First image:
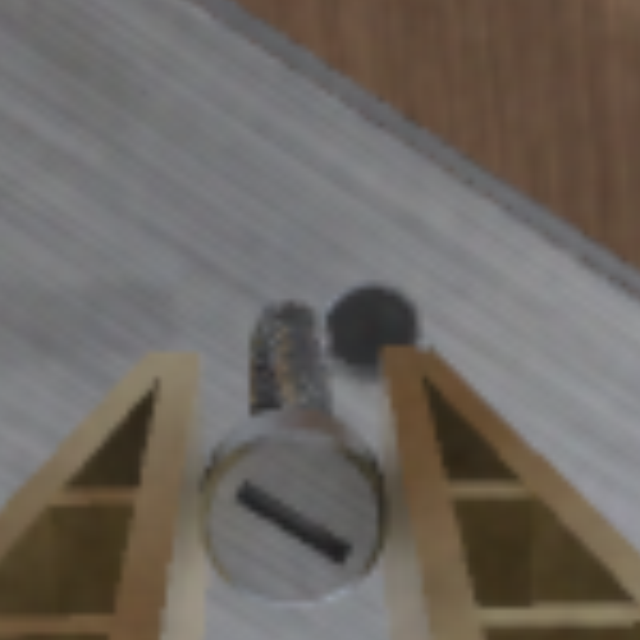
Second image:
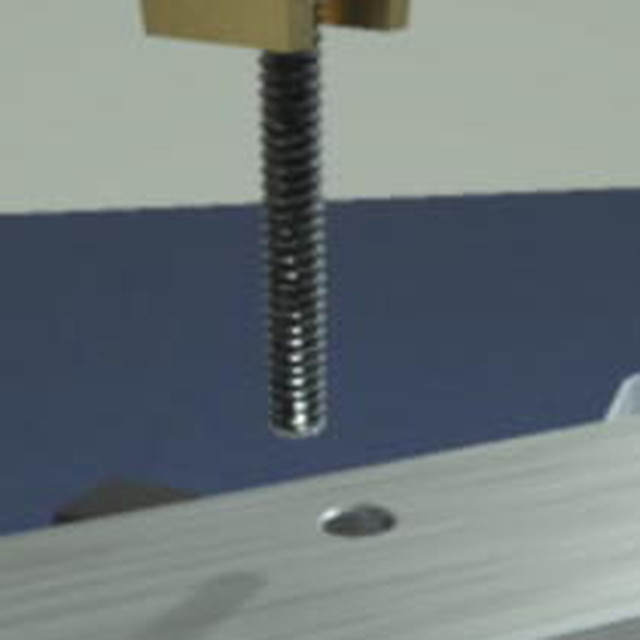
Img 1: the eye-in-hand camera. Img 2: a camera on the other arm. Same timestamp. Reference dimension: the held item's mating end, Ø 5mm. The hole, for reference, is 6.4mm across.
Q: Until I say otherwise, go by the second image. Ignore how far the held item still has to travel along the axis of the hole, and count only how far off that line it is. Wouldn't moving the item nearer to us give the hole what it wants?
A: No

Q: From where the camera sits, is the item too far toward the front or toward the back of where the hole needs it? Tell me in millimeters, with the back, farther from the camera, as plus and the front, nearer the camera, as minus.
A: -3.2 mm

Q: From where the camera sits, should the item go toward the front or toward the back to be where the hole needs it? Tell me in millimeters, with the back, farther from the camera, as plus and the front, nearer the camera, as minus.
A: +3.2 mm

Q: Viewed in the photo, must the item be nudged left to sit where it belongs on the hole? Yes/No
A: No

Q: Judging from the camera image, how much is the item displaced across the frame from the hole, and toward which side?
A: 4.8 mm toward the left

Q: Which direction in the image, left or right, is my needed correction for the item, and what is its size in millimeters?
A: Right, 4.8 mm

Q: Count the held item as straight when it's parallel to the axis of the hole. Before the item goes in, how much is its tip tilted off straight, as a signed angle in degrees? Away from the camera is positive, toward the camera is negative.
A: +2°

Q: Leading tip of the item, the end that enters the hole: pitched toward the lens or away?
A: Away

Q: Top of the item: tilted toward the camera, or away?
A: Toward

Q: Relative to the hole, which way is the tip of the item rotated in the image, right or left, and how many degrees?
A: Left, 3 degrees

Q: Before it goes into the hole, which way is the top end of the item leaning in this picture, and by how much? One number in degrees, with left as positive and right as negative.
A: -3°
